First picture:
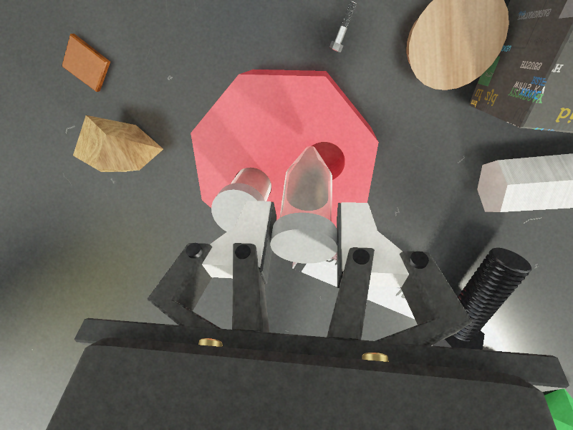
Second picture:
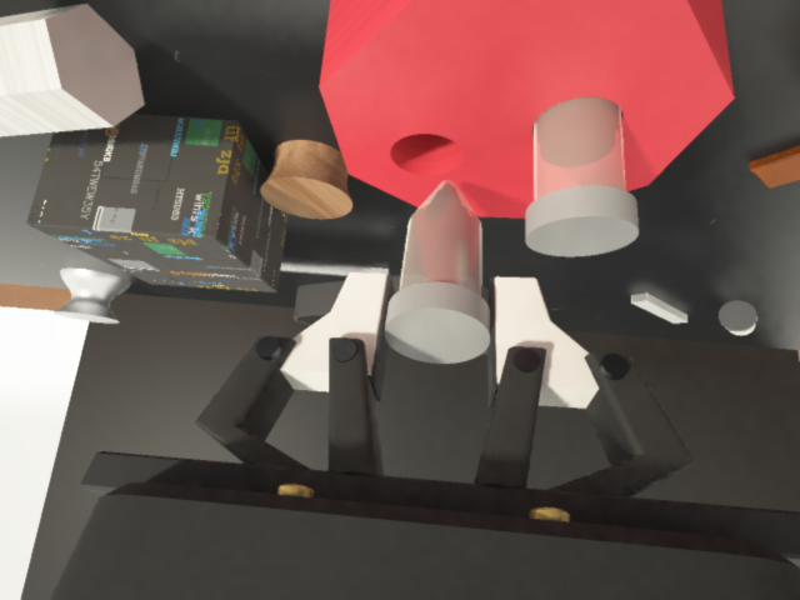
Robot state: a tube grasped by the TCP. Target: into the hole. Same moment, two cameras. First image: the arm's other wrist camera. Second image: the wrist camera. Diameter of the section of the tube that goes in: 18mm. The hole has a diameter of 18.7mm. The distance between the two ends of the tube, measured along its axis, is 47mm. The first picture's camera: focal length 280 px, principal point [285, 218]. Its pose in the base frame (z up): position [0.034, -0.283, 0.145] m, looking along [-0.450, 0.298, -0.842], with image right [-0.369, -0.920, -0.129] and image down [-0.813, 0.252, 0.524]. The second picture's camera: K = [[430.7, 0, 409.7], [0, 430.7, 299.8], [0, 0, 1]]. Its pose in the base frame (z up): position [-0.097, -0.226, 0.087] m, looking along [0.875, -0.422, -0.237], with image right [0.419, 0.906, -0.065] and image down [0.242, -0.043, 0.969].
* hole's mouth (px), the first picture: [323, 162]
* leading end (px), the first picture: [310, 150]
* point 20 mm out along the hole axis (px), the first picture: [322, 181]
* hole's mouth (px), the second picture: [426, 156]
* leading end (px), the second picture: [447, 187]
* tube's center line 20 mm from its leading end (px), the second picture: [443, 241]
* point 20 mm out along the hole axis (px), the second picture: [422, 229]
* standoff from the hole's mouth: 4.7 mm
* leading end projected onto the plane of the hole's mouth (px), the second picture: [448, 171]
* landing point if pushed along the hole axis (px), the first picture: [311, 146]
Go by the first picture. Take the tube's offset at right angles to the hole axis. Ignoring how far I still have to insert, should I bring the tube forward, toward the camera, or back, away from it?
I should bring it back.
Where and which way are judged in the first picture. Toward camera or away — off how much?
6.7 mm toward the camera.
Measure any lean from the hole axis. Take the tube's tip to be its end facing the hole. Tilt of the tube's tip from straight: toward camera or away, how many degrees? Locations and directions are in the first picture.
Toward, 22°
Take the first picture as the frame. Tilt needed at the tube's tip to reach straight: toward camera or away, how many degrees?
Away, 22°
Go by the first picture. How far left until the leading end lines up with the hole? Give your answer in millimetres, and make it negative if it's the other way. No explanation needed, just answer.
-6.1
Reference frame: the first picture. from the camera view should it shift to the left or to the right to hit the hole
to the right
